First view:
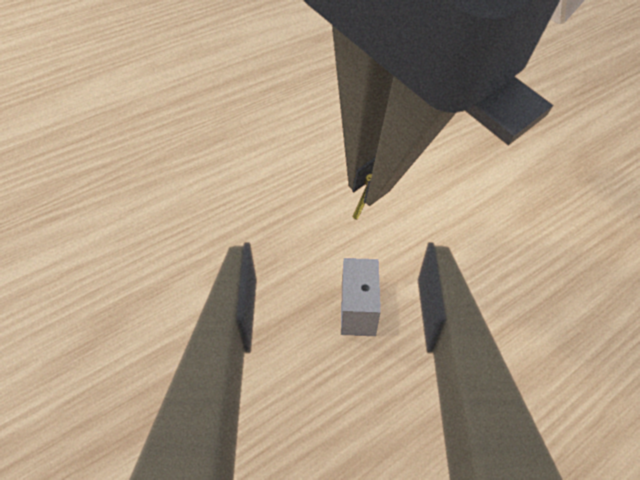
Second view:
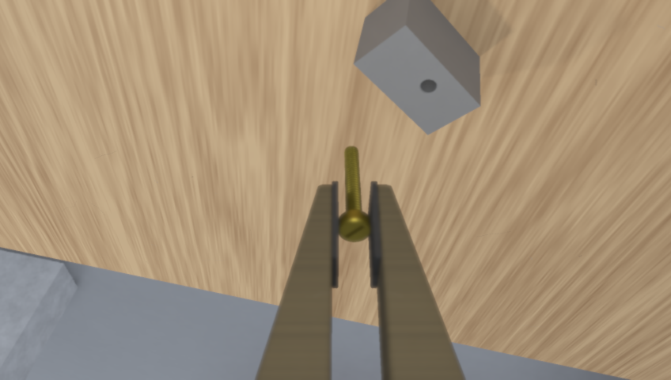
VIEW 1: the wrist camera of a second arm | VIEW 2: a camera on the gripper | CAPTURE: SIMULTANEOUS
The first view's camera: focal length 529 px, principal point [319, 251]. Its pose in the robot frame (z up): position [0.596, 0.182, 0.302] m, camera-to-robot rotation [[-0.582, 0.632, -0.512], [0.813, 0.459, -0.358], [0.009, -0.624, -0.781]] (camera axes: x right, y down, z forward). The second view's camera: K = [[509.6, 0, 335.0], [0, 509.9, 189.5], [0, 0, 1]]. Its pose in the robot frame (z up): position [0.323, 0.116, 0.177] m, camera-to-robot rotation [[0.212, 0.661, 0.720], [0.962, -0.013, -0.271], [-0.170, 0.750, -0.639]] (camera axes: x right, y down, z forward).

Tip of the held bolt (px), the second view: [351, 151]

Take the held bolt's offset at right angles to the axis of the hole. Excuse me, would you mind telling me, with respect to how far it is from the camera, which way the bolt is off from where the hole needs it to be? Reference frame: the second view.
Too near the camera

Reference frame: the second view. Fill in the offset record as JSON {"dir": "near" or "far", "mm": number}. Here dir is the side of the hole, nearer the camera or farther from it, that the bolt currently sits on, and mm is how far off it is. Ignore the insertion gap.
{"dir": "near", "mm": 7}
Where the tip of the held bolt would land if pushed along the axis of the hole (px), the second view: [370, 62]
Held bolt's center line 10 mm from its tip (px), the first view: [360, 205]

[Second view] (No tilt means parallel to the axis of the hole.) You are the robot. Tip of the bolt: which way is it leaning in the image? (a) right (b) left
b

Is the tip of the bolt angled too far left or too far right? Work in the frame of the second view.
Too far left
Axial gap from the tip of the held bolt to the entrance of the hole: 42 mm
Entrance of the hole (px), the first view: [365, 287]
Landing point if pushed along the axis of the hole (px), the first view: [351, 261]
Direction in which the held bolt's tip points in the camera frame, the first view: [-0.24, 0.59, 0.77]
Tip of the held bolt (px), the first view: [355, 217]
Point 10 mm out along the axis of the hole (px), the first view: [366, 278]

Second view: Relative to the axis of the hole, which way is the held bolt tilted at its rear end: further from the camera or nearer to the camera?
Nearer

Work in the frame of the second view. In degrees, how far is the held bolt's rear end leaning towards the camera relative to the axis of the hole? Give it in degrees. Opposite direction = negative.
+10
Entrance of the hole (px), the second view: [428, 86]
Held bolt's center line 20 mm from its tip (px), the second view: [353, 199]

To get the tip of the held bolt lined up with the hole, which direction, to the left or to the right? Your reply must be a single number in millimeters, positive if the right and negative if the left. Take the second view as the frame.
+20

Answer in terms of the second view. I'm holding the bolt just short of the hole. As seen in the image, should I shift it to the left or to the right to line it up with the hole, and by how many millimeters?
To the right, 20 mm
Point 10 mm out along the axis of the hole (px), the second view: [427, 106]

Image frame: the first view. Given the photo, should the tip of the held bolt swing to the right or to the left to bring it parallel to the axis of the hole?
Right

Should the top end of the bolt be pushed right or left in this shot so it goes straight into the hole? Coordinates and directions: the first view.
Left.
